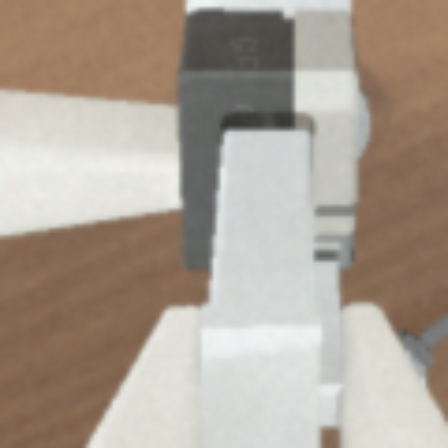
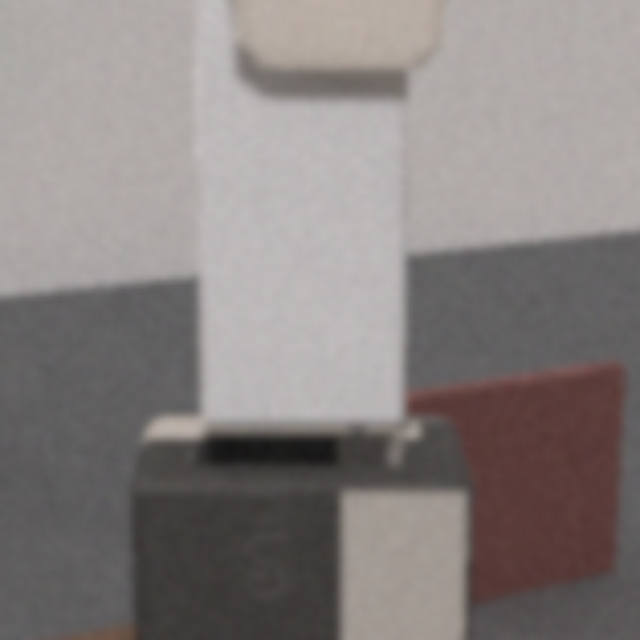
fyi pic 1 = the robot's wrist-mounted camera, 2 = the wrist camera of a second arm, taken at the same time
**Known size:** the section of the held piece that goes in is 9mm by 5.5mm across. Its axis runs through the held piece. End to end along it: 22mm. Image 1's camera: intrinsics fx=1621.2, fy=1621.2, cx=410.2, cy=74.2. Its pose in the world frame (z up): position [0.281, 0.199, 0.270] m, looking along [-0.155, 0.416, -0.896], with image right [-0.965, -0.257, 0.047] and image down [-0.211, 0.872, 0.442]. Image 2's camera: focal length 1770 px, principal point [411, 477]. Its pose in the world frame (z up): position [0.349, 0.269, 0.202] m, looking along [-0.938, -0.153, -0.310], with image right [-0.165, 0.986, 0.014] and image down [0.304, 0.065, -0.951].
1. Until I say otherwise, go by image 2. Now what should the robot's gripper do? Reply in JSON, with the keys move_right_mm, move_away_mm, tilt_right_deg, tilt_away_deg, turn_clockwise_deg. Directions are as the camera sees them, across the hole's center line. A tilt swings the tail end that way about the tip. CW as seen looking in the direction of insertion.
{"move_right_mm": 0.0, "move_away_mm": 0.0, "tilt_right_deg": 0, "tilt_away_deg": 0, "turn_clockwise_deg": 0}
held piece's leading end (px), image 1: [267, 190]
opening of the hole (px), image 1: [268, 176]
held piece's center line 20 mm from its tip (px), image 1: [262, 381]
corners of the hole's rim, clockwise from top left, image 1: [220, 112], [314, 112], [313, 238], [223, 239]
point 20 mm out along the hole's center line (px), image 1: [265, 362]
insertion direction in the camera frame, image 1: [-0.07, -0.45, 0.89]
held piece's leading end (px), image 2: [302, 411]
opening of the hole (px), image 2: [302, 447]
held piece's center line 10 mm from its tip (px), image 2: [302, 194]
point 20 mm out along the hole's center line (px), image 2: [302, 1]
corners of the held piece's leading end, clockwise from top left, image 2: [207, 396], [397, 397], [403, 428], [200, 427]
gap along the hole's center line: 1.7 mm
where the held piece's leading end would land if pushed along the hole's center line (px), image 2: [302, 447]
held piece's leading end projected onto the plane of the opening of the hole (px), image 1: [268, 176]

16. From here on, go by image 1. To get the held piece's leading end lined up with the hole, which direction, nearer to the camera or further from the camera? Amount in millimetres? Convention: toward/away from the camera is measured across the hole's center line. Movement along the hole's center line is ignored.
0.0 mm

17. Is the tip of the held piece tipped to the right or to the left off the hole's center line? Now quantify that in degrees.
0°

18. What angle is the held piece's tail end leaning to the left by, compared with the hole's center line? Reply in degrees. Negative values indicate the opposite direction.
0
